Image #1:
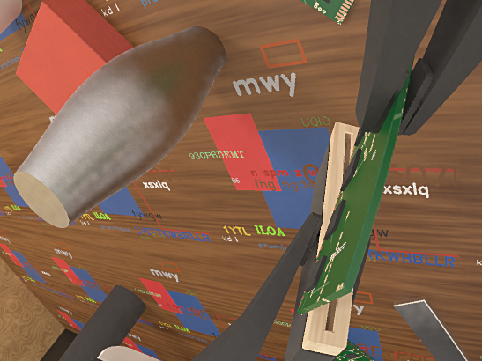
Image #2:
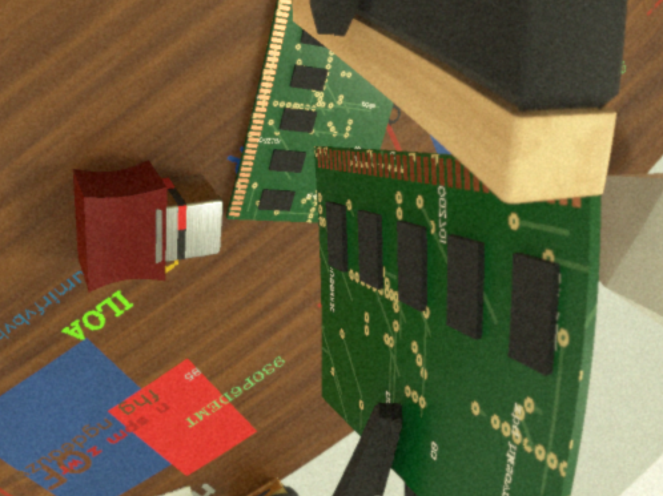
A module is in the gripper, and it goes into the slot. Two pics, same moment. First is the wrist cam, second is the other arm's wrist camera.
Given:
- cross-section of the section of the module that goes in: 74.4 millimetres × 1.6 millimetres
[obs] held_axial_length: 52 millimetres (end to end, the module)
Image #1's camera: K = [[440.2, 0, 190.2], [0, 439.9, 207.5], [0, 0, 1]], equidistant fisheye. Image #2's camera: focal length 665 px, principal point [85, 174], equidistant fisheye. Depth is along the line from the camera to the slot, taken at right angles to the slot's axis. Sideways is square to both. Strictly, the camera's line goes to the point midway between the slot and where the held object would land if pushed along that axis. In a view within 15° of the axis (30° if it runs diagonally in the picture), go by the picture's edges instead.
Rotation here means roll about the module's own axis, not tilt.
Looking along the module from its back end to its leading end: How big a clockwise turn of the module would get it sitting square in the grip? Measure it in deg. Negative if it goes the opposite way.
-23

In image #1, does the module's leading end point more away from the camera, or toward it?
away
